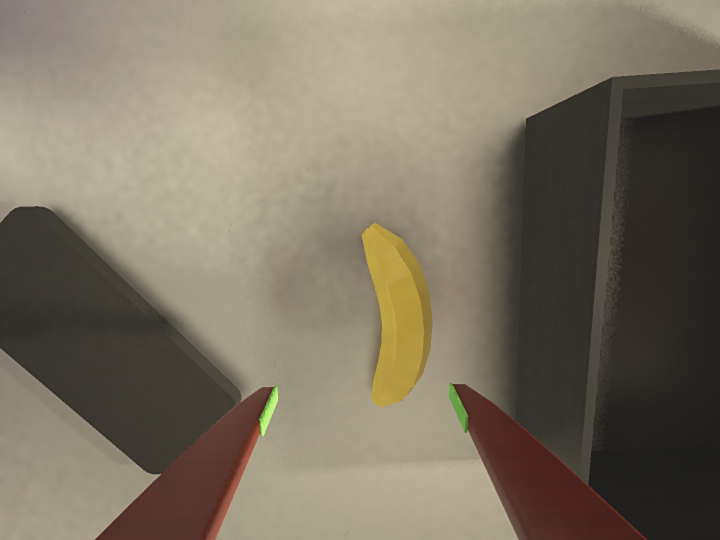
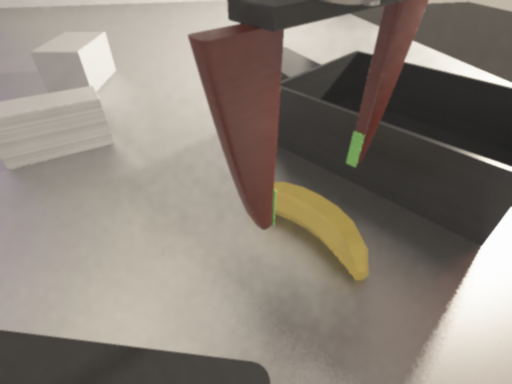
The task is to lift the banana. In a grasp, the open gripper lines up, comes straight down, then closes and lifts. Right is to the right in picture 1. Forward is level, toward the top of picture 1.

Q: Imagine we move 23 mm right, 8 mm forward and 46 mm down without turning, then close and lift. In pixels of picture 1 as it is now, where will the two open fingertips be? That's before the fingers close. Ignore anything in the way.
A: (339, 332) and (470, 330)

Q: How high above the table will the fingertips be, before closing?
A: 8 mm

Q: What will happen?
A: It's held firmly, and lifts cleanly.

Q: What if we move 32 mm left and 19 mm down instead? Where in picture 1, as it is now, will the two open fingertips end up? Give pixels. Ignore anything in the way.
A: (218, 370) and (370, 367)

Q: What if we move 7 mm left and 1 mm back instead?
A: (260, 394) and (431, 391)

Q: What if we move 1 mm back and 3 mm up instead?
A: (275, 399) and (450, 396)

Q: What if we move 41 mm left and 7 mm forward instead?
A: (177, 377) and (350, 374)
